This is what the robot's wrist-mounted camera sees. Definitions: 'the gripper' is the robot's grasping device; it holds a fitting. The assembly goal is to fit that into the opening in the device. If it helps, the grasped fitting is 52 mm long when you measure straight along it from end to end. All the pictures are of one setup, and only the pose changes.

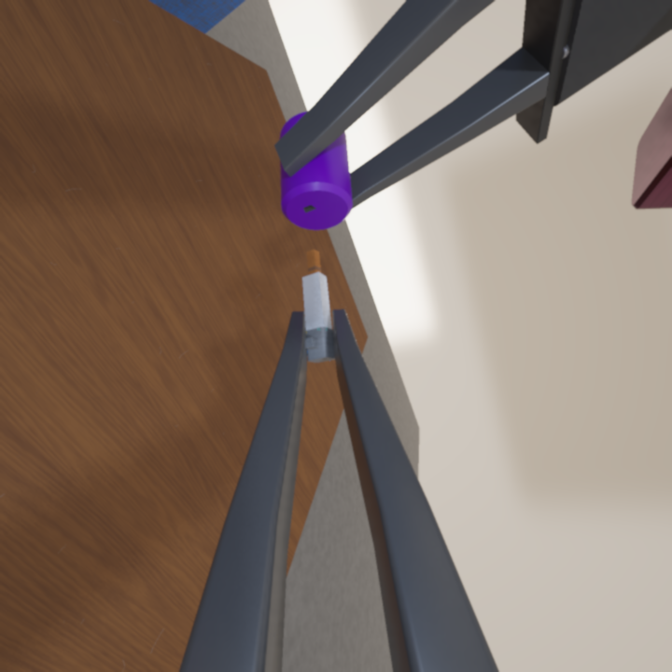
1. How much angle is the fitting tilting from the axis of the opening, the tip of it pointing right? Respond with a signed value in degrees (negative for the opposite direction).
-2

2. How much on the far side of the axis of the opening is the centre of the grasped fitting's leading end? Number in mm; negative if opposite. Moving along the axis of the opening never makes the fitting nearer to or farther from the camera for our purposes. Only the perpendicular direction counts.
-2.3

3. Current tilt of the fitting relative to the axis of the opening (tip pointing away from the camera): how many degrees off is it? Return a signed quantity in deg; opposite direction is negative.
0

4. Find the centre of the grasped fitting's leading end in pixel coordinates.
[312, 252]

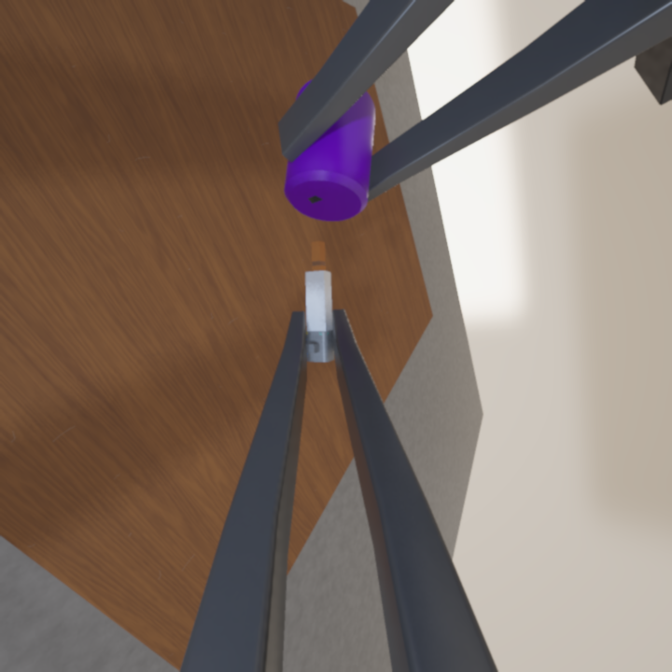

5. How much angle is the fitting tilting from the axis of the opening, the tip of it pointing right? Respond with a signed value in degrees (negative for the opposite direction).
-8

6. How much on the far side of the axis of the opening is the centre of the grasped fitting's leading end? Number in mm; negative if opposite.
3.3

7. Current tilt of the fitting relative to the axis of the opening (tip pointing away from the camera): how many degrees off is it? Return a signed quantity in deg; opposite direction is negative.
-10

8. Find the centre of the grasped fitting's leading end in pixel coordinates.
[317, 242]

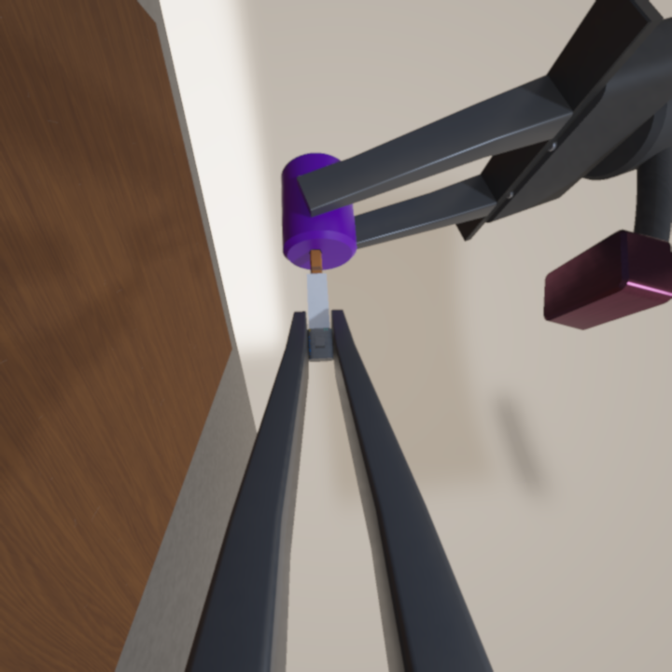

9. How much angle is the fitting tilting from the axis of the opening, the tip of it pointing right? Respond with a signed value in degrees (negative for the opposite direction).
0

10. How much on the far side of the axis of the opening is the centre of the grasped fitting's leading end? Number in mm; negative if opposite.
0.0

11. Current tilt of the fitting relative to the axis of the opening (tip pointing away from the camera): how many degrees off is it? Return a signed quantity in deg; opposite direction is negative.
0

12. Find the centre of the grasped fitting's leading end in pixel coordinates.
[315, 251]

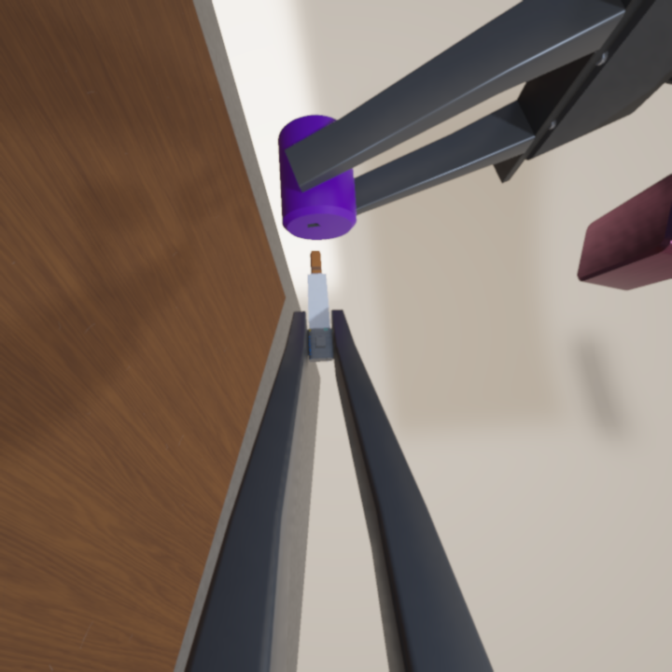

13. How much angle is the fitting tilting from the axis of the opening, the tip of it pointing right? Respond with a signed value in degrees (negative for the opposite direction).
0

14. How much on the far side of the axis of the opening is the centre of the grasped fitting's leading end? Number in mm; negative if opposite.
1.2

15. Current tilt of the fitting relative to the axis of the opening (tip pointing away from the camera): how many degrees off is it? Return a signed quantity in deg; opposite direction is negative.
10

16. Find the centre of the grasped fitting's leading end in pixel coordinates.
[315, 251]

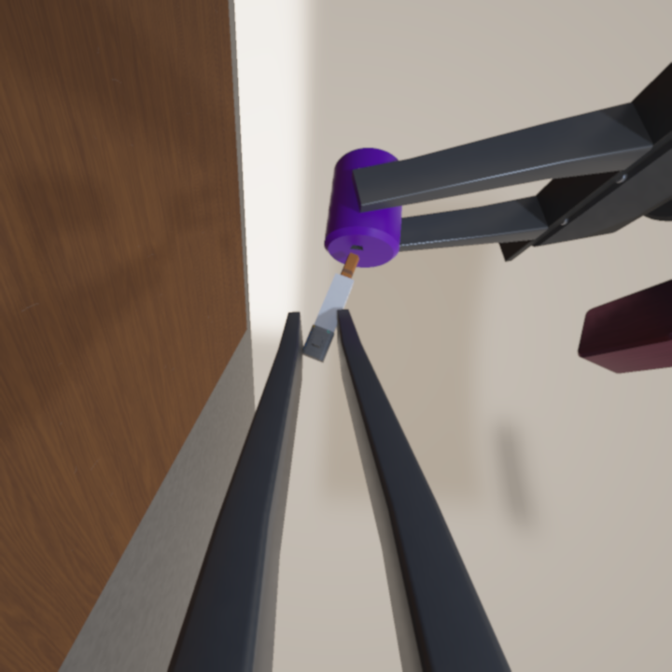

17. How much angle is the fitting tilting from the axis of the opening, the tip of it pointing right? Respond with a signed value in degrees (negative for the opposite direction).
15

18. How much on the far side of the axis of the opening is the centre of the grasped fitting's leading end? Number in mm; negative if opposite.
1.4

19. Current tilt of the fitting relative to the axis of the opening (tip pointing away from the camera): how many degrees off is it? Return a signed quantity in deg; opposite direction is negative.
-1

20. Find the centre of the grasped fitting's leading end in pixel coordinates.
[354, 255]

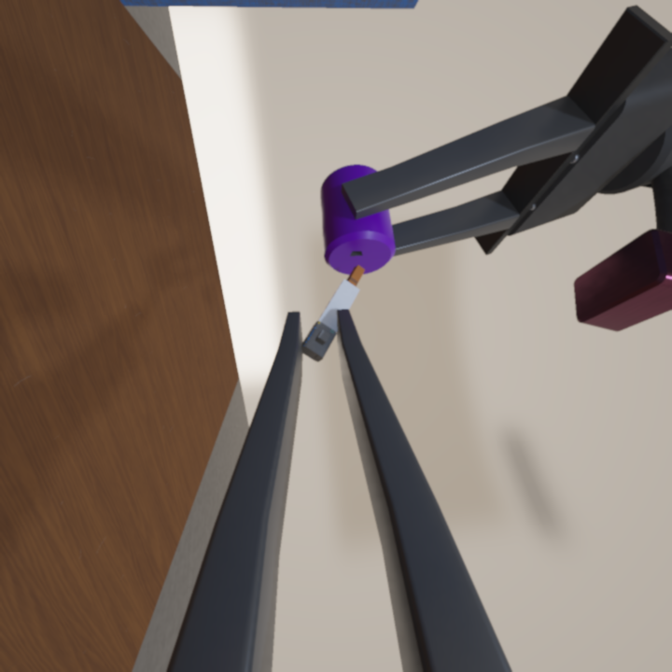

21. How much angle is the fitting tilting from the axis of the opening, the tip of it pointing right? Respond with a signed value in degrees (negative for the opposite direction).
29

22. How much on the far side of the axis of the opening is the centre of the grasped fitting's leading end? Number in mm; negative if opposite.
3.5

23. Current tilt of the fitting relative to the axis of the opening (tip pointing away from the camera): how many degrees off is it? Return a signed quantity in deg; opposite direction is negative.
13

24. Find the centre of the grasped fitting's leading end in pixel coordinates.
[360, 268]

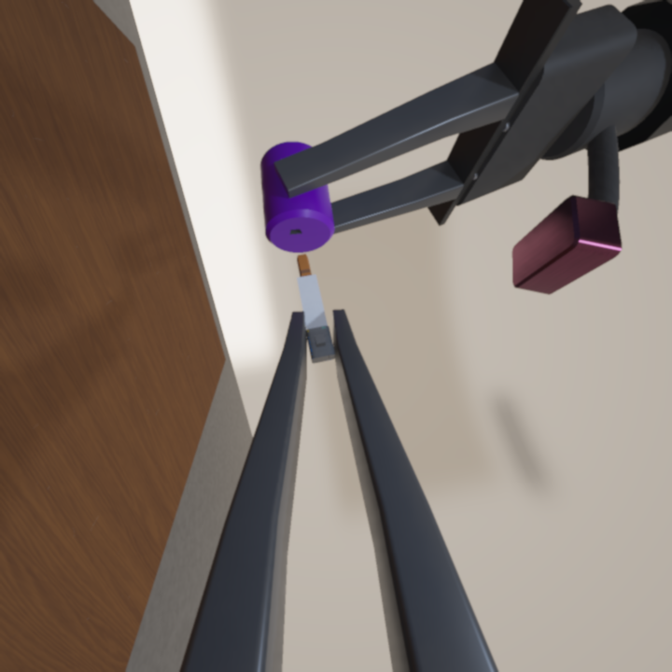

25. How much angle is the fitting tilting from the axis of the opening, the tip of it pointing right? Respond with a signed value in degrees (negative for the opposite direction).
-5

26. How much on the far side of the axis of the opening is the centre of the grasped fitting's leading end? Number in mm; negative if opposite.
-4.3

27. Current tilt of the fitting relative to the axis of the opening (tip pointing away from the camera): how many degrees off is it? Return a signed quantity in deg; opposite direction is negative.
3

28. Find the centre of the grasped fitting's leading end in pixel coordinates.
[301, 256]

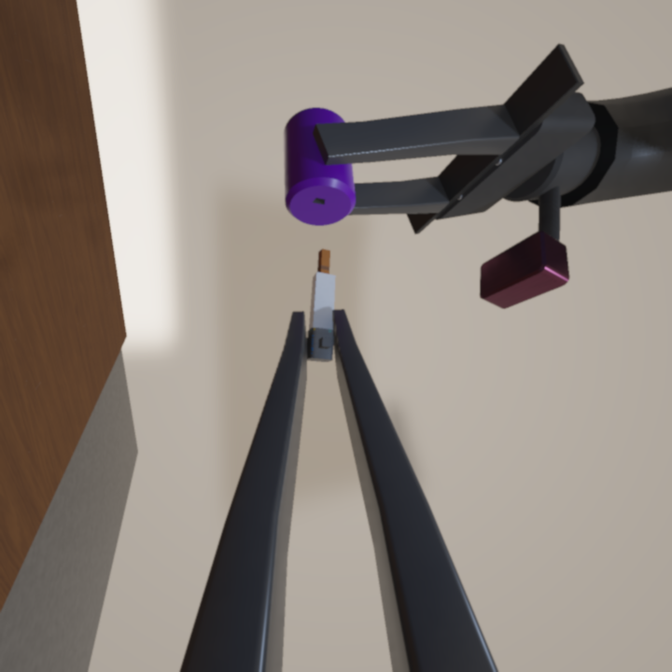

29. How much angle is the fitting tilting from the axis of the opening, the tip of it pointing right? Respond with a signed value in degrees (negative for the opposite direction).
6

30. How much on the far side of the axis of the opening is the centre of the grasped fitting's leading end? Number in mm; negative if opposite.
-1.6

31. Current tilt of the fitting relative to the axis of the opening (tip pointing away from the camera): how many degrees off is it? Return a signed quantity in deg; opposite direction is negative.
-1

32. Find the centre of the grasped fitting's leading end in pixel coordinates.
[325, 251]
